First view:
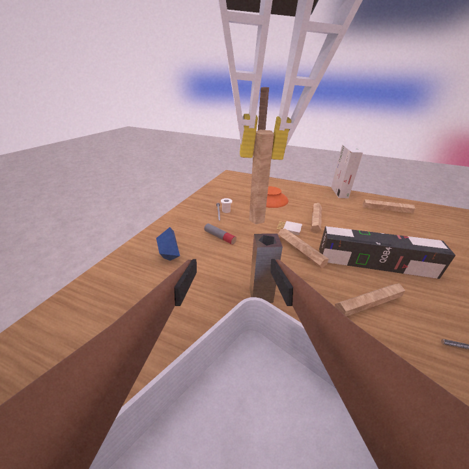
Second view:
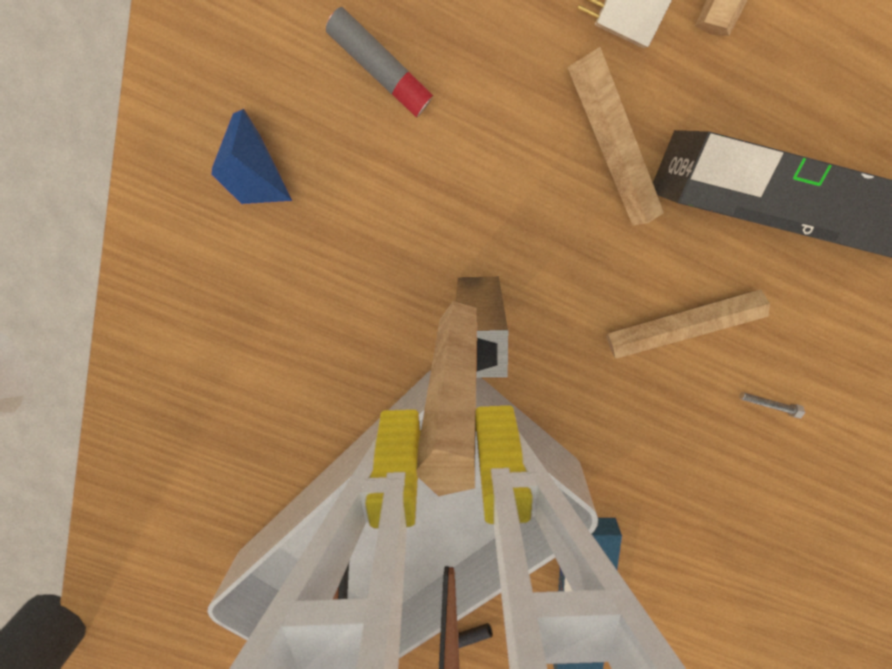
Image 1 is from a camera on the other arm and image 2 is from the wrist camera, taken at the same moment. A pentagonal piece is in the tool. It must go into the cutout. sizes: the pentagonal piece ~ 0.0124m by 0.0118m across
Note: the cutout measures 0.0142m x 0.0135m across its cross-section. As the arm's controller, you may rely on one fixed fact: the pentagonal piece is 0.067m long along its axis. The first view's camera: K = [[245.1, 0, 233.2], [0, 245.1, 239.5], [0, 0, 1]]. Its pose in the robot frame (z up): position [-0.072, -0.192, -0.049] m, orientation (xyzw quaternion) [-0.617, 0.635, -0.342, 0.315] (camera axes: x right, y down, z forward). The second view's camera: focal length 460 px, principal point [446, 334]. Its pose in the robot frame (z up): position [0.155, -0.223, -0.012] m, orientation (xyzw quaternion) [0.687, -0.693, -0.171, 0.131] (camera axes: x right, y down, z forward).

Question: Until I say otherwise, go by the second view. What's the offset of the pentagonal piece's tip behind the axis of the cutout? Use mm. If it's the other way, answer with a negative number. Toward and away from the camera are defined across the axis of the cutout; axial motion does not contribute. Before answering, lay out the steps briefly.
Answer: The second view: leading end at [460, 319], cutout at [480, 354]
The first view: leading end at [257, 220], cutout at [267, 240]
Let g be the gap along the axis, d the offset away from the second view's camera, and s the offset to the right in the second view
s ≈ -6.9 mm
In the second view it looks -11.6 mm out along the axis: 0.46 g + 0.89 d + 0.04 s = -11.6
In the first view it looks 15.0 mm out along the axis: 0.83 g - 0.55 d + 0.12 s = 15.0
Solving: g = 7.9 mm, d = -16.8 mm
So: -16.8

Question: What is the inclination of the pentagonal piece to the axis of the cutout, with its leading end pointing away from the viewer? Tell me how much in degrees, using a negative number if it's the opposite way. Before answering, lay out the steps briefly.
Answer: If it were straight, the pentagonal piece would be seen about 23° from end-on
It's seen about 27° from end-on
Its tail end leans 27 - 23 = 4° away from the viewer, so its leading end points toward the viewer
So: -4

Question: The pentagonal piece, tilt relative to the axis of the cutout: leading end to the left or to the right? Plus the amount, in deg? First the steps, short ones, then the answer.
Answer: Leading end at [460, 319]
50 mm back along its center line: [451, 418]
If it were straight, that would be at [454, 406]
The difference has a component of 2.8 px to the left
At about 4.5 px/mm, that's 2.8 / 4.5 = 0.6 mm
Its tail end leans asin(0.6 / 50) = 1° that way, so its leading end points to the right
So: 1° right
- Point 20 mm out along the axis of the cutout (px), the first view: [270, 217]
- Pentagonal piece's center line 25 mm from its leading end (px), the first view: [259, 191]
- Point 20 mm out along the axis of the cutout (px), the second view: [481, 384]
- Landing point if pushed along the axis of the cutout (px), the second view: [460, 309]
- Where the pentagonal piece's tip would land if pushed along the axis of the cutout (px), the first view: [256, 228]

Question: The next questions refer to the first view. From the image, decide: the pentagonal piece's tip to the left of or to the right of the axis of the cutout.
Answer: Left

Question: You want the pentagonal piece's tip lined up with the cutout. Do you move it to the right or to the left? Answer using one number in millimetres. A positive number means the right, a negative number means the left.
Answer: 9.9
